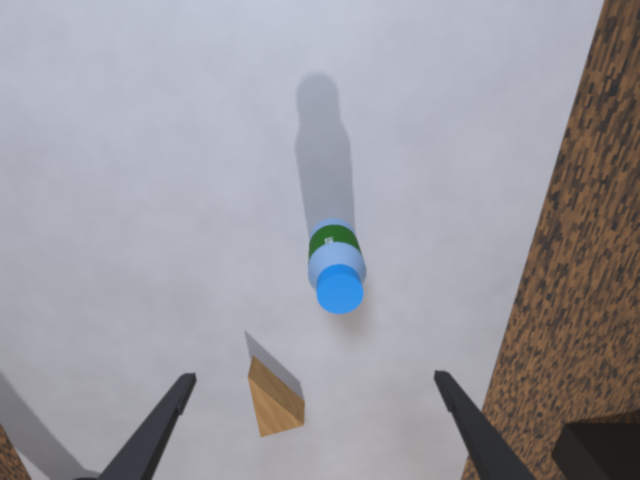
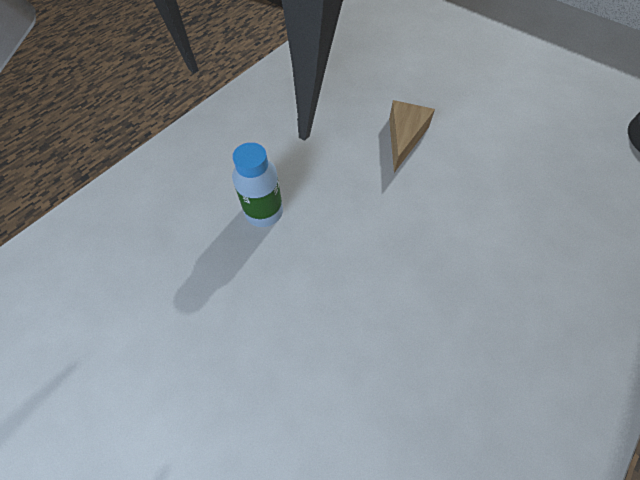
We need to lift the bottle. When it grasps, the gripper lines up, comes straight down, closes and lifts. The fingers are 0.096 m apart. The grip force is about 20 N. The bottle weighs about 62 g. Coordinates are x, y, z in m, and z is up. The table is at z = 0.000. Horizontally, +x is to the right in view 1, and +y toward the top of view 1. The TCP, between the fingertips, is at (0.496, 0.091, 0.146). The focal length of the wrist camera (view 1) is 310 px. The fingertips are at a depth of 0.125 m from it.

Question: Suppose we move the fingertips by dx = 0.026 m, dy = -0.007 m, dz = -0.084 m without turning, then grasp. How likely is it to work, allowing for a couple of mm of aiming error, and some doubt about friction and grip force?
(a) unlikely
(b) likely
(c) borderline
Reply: c
